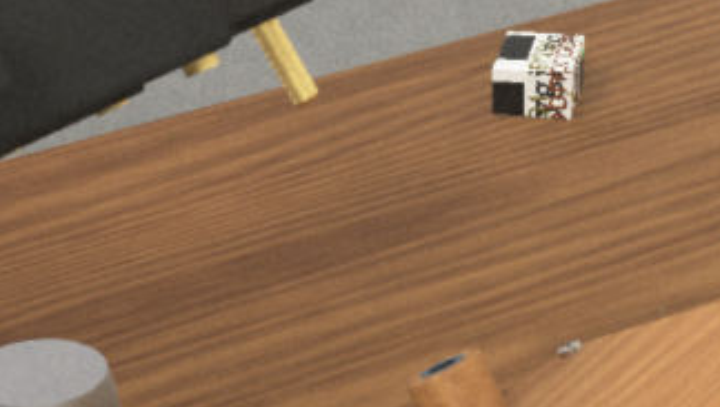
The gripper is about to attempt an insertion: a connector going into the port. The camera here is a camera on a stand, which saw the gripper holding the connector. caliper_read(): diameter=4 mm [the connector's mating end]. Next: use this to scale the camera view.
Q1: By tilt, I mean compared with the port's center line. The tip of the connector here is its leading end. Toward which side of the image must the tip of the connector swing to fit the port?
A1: Left
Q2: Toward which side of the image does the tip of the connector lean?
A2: Right
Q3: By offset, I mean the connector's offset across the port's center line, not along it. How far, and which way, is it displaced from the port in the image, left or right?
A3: 0.7 mm left
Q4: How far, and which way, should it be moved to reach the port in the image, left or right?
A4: 0.7 mm right
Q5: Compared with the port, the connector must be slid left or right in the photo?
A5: Right
